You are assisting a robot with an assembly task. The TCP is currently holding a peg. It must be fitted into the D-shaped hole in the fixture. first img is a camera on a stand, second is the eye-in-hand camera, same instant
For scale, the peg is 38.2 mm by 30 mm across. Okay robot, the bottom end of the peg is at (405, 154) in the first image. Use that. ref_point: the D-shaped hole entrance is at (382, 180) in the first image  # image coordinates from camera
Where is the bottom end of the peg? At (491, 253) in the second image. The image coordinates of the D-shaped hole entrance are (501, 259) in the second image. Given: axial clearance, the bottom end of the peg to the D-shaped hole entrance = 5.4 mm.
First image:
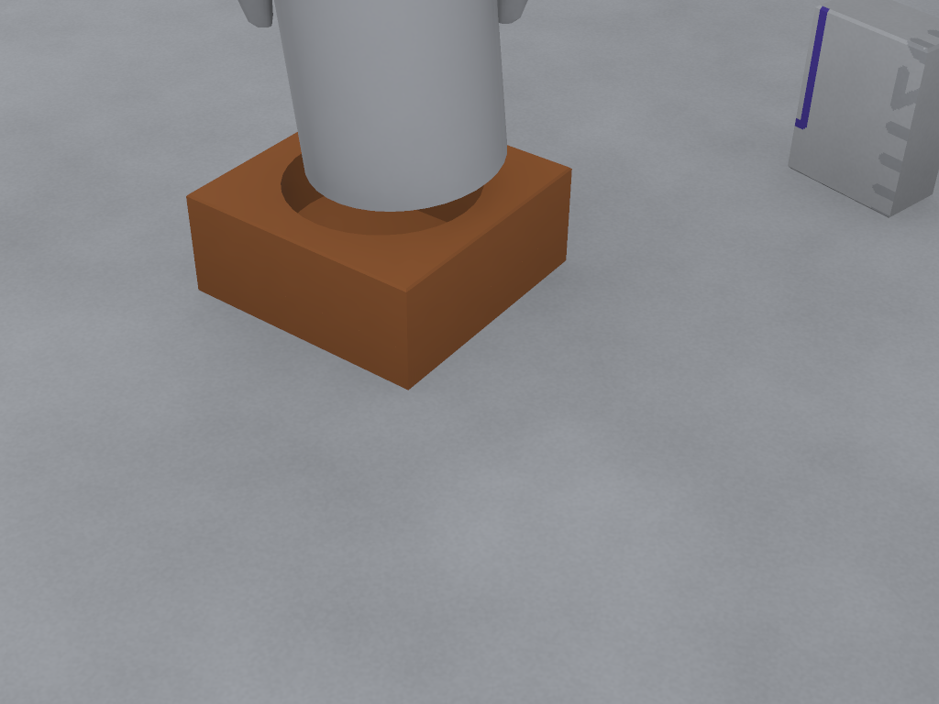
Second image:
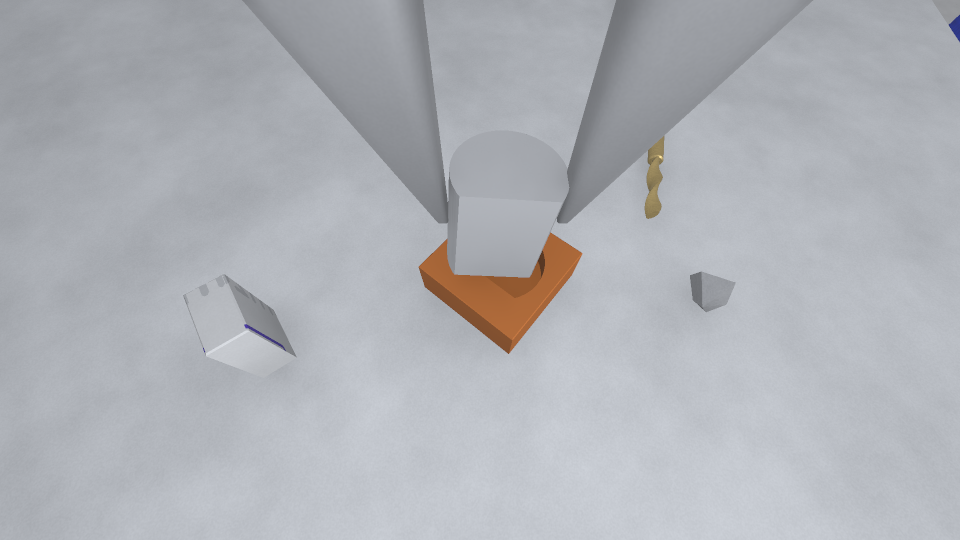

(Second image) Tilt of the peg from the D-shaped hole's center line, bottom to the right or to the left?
left
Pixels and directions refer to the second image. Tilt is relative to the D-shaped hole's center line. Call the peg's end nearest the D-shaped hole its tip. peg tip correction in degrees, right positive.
5.0
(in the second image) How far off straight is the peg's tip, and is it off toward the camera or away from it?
2.4°, toward the camera
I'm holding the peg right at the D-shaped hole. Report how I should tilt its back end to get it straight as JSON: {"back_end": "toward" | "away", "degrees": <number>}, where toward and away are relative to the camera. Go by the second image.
{"back_end": "toward", "degrees": 2.4}
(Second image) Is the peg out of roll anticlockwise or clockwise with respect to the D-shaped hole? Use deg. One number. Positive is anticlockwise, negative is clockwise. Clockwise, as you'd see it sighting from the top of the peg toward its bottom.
39.7
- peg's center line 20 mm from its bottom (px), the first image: (393, 57)
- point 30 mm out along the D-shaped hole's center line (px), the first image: (378, 32)
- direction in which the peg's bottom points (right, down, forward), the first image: [0.07, 0.77, 0.63]
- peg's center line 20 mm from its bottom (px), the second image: (497, 226)
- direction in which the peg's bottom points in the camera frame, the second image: [-0.09, 0.49, 0.87]
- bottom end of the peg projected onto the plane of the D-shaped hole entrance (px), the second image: (491, 259)
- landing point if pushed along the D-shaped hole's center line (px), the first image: (406, 179)
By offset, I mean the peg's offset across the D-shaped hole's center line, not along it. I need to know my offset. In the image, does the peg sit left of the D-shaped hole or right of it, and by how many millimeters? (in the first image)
Right of it, 4 mm
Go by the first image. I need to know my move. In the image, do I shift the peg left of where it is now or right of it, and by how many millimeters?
Left of it, 4 mm
